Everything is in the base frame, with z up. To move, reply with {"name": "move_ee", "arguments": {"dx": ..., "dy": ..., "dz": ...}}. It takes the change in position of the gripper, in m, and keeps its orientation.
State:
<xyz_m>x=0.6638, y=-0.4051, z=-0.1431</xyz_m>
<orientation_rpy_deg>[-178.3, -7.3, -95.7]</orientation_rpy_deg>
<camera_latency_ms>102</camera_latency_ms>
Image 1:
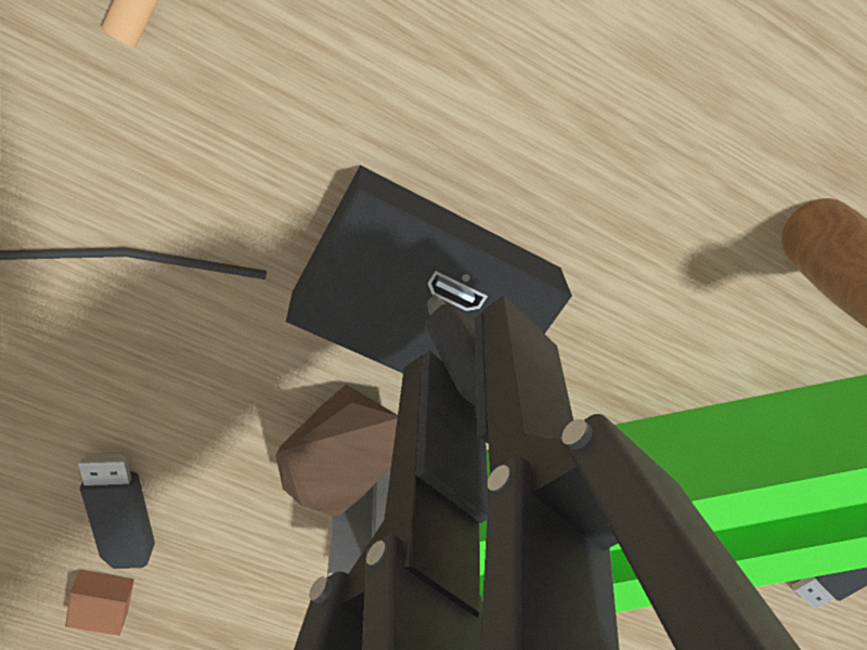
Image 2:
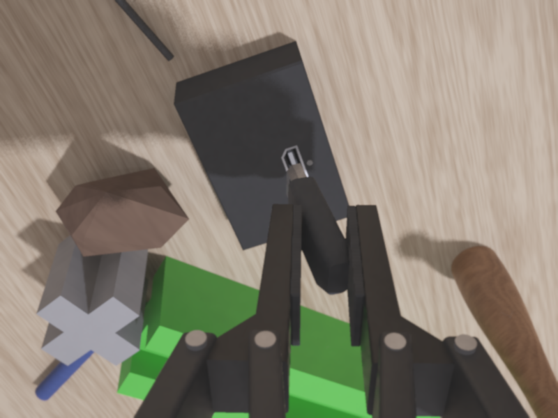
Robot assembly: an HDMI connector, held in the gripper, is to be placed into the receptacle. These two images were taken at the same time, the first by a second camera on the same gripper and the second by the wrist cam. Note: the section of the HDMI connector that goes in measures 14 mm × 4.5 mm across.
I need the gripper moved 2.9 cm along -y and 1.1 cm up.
{"name": "move_ee", "arguments": {"dx": 0.0000, "dy": -0.0290, "dz": 0.0110}}
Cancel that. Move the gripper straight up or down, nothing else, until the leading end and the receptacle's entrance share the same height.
{"name": "move_ee", "arguments": {"dx": 0.0000, "dy": 0.0000, "dz": -0.0124}}
